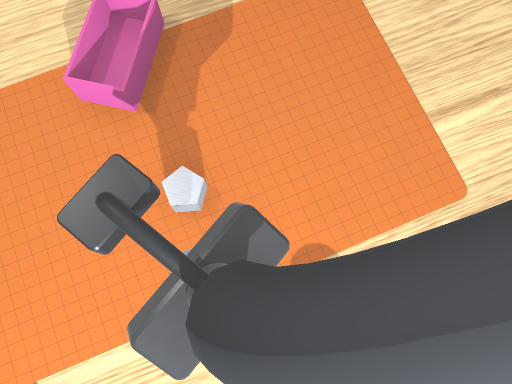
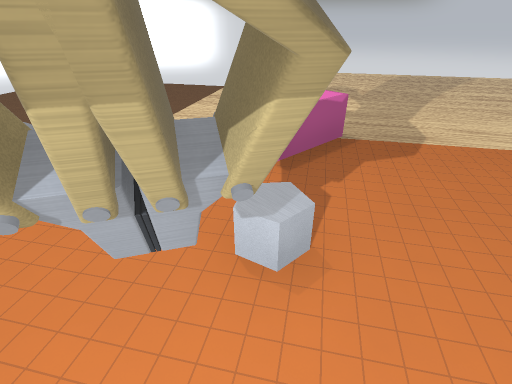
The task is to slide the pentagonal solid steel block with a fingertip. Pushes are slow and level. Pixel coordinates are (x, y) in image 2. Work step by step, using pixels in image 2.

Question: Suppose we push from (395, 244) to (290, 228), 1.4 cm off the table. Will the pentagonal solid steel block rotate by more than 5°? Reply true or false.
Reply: Center of mass: (271, 222)
The line of the push goes through the center of mass.
That leaves almost no lever to turn it.
Answer: false
